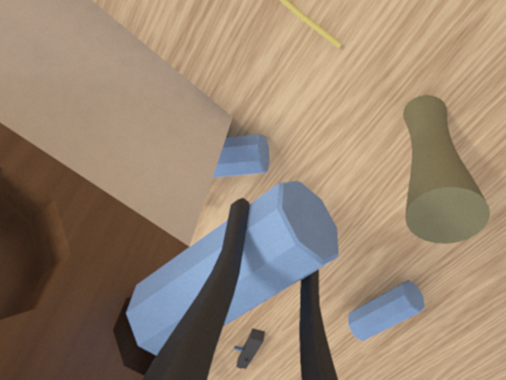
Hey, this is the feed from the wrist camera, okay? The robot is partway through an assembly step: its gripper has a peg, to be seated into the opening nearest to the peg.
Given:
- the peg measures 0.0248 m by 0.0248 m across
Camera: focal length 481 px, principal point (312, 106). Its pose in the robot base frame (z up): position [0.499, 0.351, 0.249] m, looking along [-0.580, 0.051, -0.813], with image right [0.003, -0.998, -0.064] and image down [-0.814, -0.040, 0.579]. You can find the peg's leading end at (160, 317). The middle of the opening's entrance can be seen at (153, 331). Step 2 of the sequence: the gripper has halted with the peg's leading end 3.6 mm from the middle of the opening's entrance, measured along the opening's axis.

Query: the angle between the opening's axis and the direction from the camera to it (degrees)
37

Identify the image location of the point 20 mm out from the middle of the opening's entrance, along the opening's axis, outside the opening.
(191, 310)

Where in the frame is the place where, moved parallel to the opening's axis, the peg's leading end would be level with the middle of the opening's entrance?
(154, 321)

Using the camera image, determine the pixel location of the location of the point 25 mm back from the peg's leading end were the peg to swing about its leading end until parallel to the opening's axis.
(209, 290)

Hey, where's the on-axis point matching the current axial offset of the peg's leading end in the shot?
(159, 328)

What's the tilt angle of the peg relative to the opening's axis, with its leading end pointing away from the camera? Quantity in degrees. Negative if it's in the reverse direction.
-4

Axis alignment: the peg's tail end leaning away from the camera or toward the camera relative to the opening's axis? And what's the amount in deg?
4° away

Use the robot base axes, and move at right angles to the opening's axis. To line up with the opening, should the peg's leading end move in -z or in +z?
+z

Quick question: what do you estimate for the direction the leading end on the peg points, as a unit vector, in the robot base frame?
[-0.67, 0.74, 0.09]

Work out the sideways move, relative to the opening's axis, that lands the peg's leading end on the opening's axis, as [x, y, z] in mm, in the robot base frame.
[-0.6, -0.6, 3.3]

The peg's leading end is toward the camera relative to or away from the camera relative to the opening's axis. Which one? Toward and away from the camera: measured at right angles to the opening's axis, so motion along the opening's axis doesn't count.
Away

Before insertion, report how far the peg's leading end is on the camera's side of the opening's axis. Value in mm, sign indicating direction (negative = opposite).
-1.9

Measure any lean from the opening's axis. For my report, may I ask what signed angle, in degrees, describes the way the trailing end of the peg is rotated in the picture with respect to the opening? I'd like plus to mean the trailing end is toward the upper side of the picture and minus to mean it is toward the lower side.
+3°

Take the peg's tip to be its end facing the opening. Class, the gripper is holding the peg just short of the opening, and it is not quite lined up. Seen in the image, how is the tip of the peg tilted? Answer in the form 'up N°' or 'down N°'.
down 3°

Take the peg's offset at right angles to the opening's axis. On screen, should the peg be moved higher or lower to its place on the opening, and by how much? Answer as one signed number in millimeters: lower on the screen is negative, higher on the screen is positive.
-2.8 mm

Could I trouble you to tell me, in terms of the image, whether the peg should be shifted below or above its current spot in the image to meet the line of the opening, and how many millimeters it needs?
Below, 2.8 mm
